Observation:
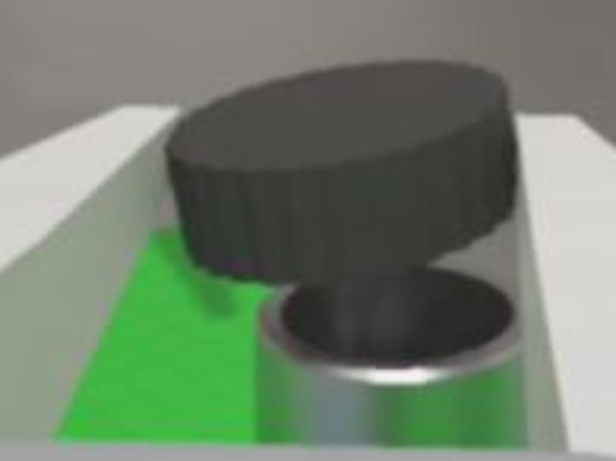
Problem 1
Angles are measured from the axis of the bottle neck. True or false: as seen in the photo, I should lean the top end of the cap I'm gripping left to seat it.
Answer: False
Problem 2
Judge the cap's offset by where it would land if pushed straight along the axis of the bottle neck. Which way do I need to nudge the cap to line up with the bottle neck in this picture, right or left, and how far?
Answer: Right, 5.4 mm
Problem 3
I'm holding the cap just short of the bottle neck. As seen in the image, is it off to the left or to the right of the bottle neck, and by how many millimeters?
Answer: To the left, 5.4 mm
